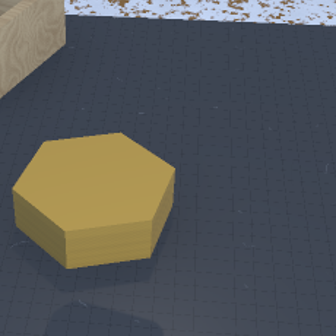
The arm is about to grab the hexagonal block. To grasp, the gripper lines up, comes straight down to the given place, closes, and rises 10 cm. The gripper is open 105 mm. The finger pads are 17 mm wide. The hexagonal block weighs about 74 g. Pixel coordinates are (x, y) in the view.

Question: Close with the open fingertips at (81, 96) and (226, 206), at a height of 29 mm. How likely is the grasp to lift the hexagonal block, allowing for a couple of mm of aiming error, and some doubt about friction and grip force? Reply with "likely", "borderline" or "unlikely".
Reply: unlikely
